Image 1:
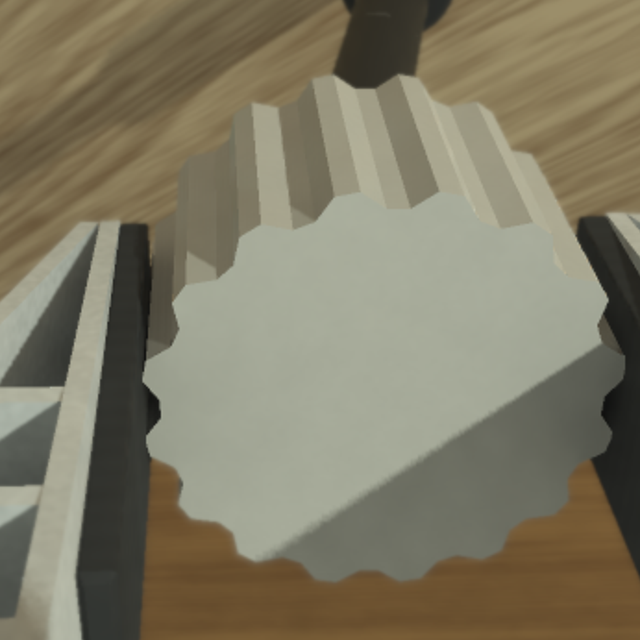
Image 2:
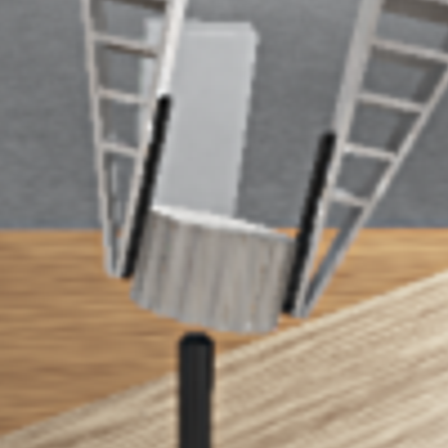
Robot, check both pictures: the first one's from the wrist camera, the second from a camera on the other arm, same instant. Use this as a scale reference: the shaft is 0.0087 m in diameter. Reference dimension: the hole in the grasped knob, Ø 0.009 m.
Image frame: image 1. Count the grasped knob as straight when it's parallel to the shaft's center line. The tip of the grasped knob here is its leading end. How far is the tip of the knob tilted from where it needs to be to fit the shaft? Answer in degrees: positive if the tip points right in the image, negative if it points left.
-11°
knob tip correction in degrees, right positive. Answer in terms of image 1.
11
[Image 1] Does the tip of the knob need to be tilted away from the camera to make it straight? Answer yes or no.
no
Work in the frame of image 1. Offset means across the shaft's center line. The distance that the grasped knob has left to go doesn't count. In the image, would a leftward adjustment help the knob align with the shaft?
Yes
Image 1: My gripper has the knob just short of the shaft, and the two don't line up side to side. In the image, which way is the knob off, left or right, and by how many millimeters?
Right, 2.2 mm
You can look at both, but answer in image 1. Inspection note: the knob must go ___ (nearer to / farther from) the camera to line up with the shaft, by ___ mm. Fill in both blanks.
Nearer to, 3.4 mm
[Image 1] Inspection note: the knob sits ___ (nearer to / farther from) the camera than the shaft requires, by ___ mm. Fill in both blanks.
Farther from, 3.4 mm
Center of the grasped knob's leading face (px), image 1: (353, 265)
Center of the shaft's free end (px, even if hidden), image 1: (344, 193)
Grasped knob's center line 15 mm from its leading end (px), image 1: (373, 362)
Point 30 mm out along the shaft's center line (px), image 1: (295, 390)
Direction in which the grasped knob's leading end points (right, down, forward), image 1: [-0.02, -0.55, 0.84]
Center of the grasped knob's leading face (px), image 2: (203, 312)
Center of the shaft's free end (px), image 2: (196, 334)
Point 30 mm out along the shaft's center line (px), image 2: (198, 205)
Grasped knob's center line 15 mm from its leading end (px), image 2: (217, 248)
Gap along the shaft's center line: 6.0 mm
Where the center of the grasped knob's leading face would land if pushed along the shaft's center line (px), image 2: (202, 337)
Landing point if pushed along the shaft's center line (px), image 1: (360, 231)
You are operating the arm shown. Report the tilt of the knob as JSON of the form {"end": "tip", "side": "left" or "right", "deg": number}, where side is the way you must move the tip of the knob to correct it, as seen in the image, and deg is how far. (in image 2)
{"end": "tip", "side": "right", "deg": 12}
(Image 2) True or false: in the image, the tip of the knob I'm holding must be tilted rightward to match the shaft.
True
